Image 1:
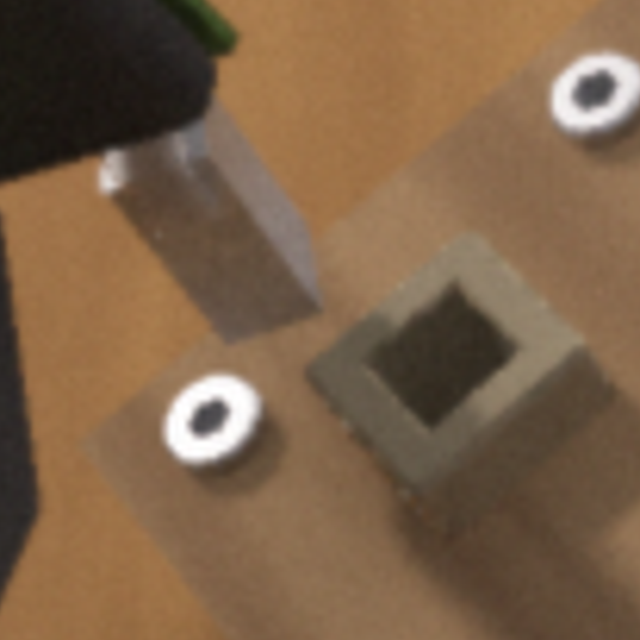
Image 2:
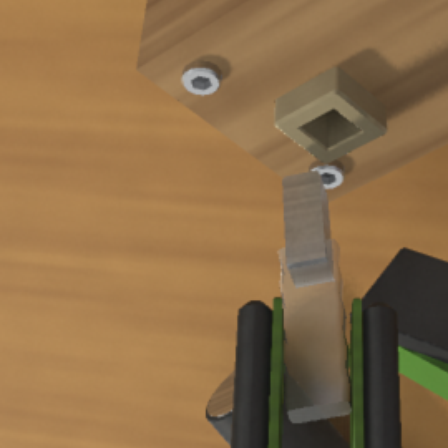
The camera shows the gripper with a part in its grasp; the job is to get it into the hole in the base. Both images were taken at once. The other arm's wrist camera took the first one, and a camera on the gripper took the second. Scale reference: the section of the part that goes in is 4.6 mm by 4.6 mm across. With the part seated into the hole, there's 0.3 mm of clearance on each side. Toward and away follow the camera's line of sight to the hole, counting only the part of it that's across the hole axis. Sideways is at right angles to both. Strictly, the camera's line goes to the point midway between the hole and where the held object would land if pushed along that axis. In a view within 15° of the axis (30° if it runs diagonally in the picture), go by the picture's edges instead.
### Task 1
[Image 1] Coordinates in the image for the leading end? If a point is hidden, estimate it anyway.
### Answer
[273, 293]
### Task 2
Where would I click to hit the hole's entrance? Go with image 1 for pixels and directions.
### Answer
[440, 355]
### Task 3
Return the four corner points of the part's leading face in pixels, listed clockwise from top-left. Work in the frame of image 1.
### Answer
[228, 272], [308, 244], [319, 315], [238, 343]
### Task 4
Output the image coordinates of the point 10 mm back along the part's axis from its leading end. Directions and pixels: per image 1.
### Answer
[182, 170]
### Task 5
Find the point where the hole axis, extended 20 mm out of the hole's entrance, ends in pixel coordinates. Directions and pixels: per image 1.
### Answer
[239, 73]
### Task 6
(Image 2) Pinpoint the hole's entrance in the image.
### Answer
[330, 130]
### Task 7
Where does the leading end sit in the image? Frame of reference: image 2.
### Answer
[304, 183]
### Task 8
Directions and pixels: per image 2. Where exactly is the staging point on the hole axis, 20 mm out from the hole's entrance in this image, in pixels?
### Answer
[331, 275]
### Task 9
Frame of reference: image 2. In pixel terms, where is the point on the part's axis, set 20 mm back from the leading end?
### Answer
[314, 324]
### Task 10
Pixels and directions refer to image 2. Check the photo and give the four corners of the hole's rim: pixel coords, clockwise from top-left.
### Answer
[299, 128], [334, 109], [361, 132], [327, 150]
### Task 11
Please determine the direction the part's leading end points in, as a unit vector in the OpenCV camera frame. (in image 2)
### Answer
[-0.05, -0.65, 0.76]
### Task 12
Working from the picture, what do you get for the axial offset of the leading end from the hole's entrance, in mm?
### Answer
2.2 mm
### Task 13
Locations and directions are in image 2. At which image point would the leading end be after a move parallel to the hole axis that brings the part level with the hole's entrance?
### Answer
[305, 169]
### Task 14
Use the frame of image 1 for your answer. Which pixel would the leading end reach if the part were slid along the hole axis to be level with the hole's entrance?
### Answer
[294, 321]
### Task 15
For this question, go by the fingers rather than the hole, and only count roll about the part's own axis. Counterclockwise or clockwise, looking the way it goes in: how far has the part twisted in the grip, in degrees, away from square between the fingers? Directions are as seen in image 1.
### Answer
counterclockwise, 14 degrees
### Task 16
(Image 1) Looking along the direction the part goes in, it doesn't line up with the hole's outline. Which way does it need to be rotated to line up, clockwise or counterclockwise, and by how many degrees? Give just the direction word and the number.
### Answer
counterclockwise 26
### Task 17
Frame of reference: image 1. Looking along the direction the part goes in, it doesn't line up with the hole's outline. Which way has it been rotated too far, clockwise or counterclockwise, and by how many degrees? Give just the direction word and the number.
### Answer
clockwise 26
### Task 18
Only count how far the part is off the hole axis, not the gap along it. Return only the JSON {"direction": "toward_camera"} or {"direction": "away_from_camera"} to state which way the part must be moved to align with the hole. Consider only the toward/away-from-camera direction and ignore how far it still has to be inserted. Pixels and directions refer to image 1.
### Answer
{"direction": "toward_camera"}
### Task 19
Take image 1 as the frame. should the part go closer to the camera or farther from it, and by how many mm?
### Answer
closer to the camera, 6.8 mm
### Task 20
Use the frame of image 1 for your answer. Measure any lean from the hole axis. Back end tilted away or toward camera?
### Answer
toward
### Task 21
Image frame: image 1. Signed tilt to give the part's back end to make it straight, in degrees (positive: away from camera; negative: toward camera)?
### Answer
+5°
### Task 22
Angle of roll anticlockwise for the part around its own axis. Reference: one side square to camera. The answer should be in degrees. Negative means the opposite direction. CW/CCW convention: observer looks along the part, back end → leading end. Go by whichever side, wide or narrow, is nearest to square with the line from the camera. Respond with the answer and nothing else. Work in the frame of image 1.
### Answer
-22
